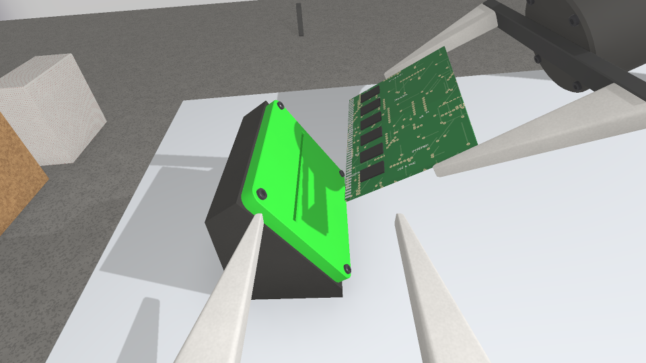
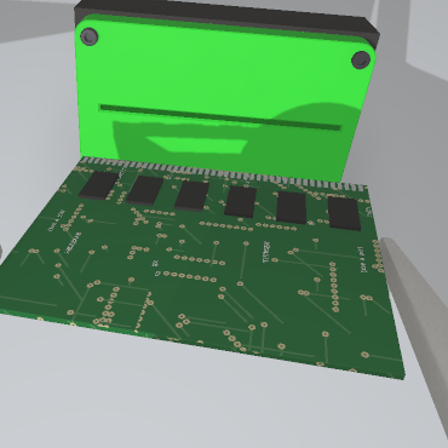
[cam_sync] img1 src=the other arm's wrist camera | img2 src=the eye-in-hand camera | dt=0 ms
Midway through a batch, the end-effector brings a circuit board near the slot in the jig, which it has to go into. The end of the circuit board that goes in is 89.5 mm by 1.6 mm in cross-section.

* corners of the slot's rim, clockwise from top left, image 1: [302, 132], [304, 134], [296, 219], [294, 217]
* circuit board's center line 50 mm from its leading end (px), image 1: [425, 105]
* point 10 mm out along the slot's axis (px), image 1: [312, 162]
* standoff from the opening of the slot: 35.8 mm
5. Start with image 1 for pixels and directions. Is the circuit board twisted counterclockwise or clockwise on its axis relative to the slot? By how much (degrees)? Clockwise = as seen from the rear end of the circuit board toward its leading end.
counterclockwise, 4°
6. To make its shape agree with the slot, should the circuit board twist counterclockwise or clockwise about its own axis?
clockwise
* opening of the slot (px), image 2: [219, 118]
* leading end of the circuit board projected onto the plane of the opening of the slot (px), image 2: [218, 122]
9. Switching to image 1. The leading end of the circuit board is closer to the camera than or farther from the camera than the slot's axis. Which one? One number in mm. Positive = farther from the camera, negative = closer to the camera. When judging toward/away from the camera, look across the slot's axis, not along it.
0.5
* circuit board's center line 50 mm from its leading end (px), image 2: [188, 279]
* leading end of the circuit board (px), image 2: [218, 171]
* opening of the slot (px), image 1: [299, 169]
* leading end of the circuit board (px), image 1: [347, 143]
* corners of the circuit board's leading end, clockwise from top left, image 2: [89, 156], [359, 184], [358, 188], [90, 160]
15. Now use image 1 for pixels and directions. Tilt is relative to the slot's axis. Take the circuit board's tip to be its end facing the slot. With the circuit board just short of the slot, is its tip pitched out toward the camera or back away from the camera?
Back away from the camera
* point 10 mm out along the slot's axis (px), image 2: [219, 130]
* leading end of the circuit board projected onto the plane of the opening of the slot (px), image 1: [301, 171]
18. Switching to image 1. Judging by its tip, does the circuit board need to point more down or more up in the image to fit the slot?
down
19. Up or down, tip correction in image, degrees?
Down 4°
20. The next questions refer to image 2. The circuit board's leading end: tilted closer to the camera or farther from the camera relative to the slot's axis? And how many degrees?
farther, 1°
